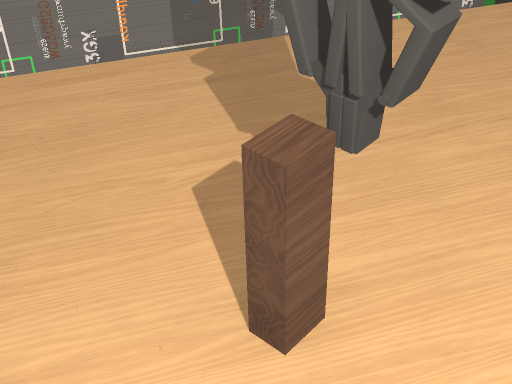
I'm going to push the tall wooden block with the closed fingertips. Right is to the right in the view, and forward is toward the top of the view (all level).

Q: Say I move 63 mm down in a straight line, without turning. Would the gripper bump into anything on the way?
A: No.
